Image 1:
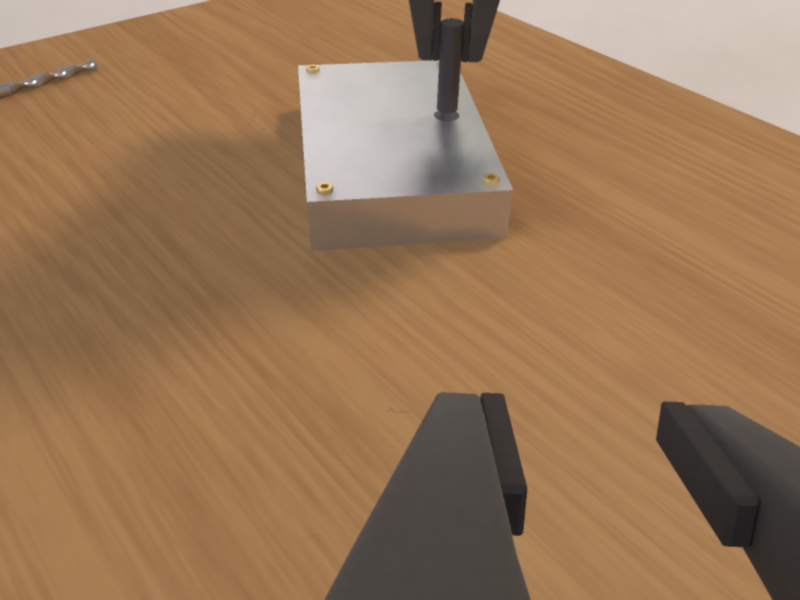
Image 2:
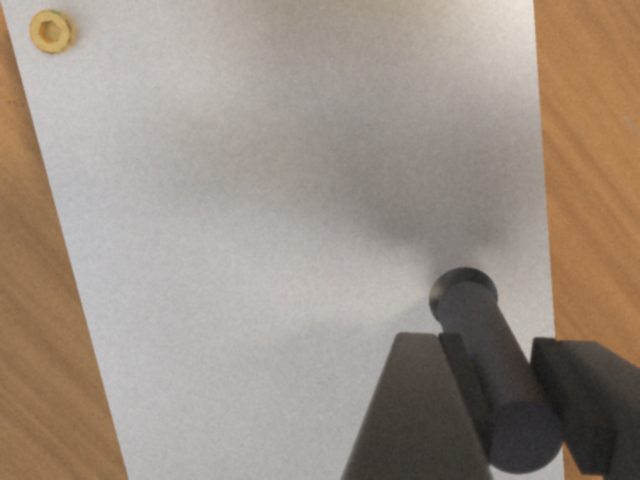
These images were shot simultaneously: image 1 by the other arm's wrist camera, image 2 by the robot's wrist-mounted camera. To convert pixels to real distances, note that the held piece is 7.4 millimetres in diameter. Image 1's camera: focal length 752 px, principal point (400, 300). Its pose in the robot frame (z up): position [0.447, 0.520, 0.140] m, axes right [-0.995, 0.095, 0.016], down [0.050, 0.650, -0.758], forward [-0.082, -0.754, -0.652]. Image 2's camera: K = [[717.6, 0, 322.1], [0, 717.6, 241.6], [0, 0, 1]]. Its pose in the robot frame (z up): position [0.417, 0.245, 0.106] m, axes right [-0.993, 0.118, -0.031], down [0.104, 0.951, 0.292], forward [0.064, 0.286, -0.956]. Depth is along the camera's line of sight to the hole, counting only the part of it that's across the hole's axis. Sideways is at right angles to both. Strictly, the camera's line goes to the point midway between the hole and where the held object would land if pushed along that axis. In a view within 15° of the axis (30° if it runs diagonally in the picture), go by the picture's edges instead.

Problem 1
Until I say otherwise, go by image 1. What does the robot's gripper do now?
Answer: It's lined up and straight, so slide it straight in.
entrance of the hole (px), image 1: (446, 115)
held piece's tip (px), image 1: (447, 108)
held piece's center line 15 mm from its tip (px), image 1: (449, 67)
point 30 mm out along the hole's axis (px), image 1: (451, 30)
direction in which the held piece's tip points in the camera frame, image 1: [-0.02, 0.76, 0.65]
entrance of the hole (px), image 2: (463, 299)
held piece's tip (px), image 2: (466, 308)
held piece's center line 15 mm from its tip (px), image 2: (488, 361)
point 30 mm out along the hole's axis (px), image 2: (514, 420)
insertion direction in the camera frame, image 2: [0.03, -0.29, 0.96]
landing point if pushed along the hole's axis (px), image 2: (463, 301)
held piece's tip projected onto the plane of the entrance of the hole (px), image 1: (446, 115)
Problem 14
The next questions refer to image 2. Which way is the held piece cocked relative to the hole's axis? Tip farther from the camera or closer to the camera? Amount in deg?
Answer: 0.0 deg
